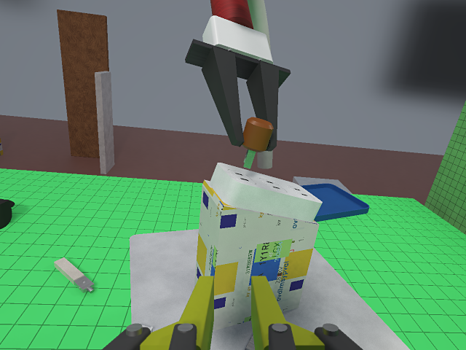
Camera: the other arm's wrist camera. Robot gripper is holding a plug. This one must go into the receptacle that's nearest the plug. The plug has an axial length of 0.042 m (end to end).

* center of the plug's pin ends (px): x=246, y=165
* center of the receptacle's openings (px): x=241, y=176
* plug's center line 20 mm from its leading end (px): x=253, y=144
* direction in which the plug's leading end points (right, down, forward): [-0.28, 0.89, 0.36]
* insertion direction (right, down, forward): [-0.37, 0.90, 0.24]
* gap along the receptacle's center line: 11.4 mm
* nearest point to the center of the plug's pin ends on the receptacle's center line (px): x=246, y=165
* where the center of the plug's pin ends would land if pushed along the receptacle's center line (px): x=241, y=176
